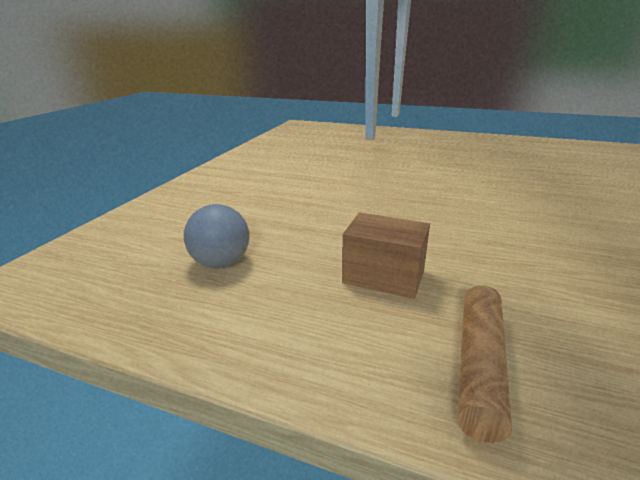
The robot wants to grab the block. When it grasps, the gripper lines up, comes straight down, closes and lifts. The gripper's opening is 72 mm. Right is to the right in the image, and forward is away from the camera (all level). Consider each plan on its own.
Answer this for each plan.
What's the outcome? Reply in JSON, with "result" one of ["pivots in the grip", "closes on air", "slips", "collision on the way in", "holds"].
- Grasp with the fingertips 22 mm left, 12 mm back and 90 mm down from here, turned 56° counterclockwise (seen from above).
{"result": "slips"}
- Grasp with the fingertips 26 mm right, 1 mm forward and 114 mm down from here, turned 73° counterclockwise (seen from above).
{"result": "collision on the way in"}
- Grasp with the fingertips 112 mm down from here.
{"result": "holds"}
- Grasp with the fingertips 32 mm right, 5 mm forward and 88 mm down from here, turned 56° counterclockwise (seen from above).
{"result": "slips"}
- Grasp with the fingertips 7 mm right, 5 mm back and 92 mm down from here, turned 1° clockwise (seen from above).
{"result": "holds"}
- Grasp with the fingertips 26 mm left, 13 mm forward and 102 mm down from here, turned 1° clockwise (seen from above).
{"result": "closes on air"}
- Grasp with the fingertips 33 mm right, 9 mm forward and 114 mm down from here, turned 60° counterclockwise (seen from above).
{"result": "slips"}
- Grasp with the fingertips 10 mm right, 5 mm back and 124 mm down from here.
{"result": "holds"}
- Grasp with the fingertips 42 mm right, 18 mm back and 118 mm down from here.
{"result": "closes on air"}
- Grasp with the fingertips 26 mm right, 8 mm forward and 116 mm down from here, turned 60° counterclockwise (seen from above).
{"result": "slips"}
